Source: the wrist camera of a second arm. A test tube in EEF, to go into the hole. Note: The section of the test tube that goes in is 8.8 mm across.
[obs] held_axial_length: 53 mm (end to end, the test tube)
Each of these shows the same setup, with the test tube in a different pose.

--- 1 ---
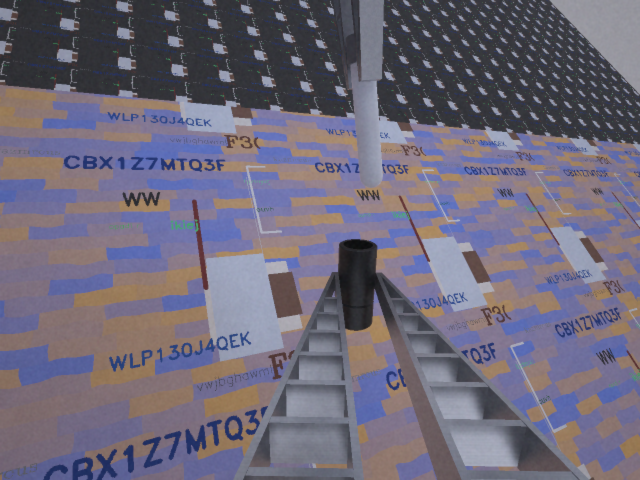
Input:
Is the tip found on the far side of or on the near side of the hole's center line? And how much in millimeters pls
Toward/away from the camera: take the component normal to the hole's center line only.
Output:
2.0 mm to the near side
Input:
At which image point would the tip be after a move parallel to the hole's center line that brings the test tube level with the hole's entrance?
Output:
(368, 246)

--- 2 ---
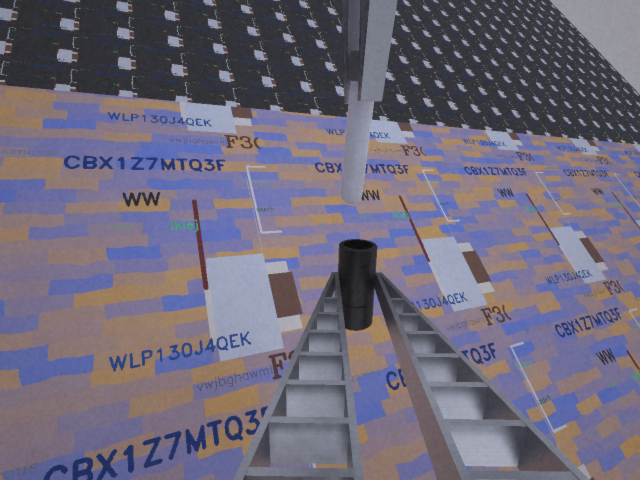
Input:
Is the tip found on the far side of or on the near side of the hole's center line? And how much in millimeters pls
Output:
1.8 mm to the near side
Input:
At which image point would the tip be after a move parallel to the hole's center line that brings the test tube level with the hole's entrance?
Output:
(348, 245)

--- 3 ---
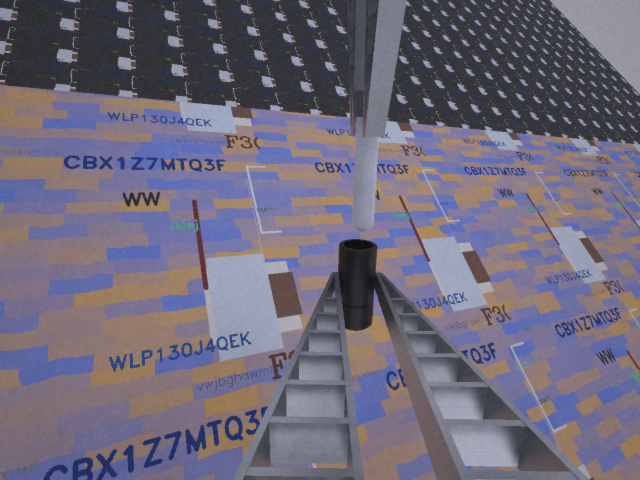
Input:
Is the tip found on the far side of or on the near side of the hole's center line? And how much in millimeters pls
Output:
0.7 mm to the far side
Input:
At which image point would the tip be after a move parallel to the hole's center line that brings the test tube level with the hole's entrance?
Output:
(361, 244)

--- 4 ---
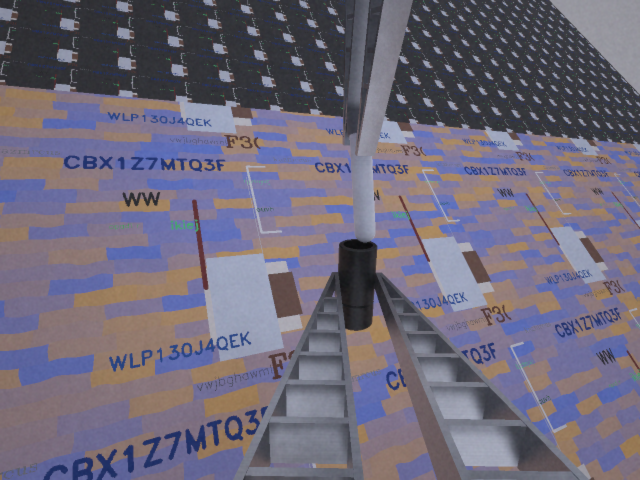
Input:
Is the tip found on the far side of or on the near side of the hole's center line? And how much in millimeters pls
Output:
0.9 mm to the far side
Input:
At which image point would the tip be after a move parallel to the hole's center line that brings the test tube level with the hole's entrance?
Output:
(365, 244)

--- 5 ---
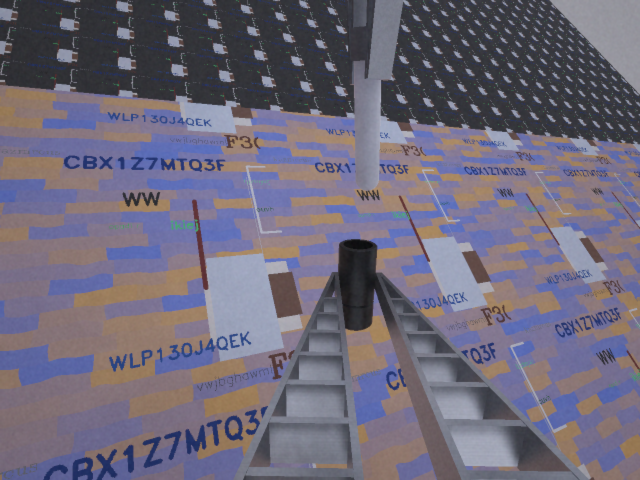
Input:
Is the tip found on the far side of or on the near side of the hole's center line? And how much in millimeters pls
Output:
5.1 mm to the near side
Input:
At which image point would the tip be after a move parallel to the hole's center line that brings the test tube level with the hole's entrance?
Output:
(363, 248)

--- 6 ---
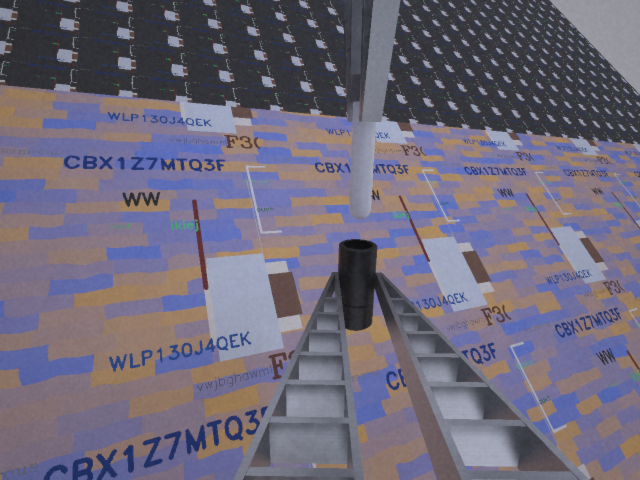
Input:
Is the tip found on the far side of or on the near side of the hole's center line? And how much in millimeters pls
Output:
0.0 mm
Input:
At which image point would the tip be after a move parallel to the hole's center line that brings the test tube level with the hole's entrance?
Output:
(358, 244)

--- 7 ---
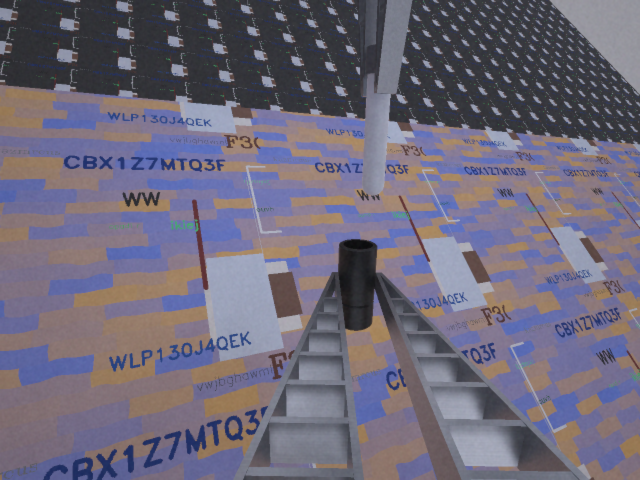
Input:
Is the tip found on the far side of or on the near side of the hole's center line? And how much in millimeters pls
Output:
2.1 mm to the far side
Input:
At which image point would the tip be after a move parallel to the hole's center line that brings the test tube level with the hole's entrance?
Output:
(369, 243)
